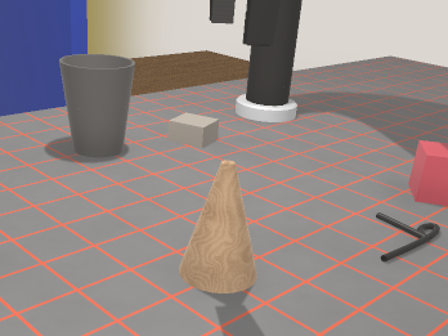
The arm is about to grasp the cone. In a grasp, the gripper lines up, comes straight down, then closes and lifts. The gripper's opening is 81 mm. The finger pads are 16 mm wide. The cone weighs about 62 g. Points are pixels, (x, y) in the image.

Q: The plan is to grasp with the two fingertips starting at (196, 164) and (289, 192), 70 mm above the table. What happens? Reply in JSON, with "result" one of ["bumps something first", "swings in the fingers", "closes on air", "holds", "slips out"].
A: {"result": "closes on air"}
